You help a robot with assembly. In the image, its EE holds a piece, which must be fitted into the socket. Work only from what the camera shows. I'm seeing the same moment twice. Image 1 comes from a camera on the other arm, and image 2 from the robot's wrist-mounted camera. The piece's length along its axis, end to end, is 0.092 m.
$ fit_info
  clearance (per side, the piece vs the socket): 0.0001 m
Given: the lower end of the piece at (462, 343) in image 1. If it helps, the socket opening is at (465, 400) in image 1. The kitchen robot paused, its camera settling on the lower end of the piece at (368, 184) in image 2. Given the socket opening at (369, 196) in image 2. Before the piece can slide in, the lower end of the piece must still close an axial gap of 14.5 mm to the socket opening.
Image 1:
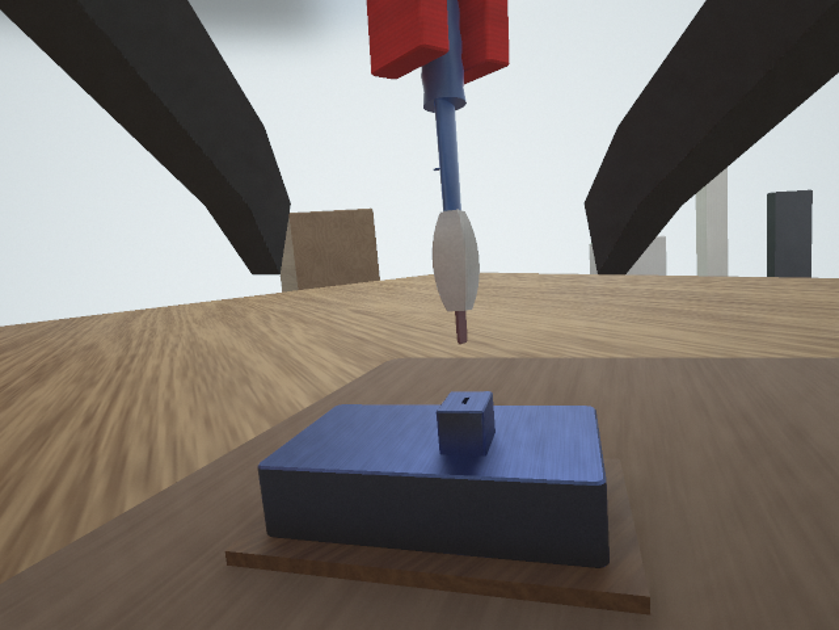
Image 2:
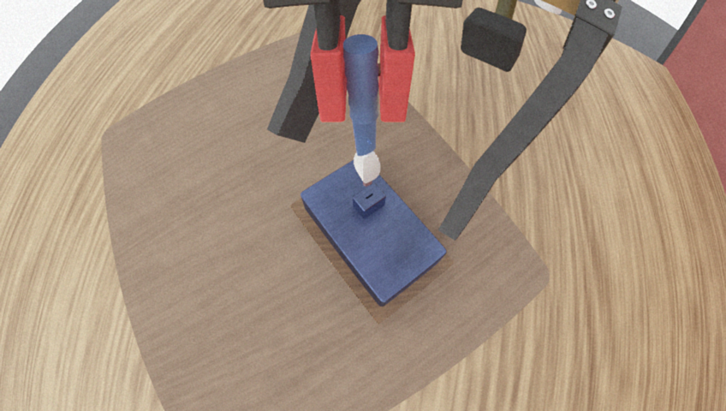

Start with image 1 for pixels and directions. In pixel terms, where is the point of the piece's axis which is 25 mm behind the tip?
(454, 244)

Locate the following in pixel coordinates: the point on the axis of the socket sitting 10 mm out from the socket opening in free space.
(462, 362)

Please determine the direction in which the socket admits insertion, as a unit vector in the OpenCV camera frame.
[0.09, 0.99, 0.14]

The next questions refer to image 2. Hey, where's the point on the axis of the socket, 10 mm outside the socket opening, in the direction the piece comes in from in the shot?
(370, 187)

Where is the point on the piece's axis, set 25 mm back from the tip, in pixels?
(366, 160)

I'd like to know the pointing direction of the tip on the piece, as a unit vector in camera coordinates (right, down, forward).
[0.04, 0.39, 0.92]

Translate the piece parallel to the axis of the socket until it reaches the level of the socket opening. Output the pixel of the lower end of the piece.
(367, 197)

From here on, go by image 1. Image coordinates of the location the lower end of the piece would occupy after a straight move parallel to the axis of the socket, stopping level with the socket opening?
(466, 398)

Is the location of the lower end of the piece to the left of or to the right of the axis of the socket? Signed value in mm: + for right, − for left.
0.4

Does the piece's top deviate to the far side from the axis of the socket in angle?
yes

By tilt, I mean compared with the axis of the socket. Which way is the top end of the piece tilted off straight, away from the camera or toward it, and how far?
Away from the camera, 5 degrees

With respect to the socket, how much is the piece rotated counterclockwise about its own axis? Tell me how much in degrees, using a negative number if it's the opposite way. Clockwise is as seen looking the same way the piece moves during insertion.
-9

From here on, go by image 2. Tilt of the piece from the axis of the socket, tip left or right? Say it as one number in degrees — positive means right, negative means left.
3

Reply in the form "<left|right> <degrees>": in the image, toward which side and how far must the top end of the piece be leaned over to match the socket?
right 3
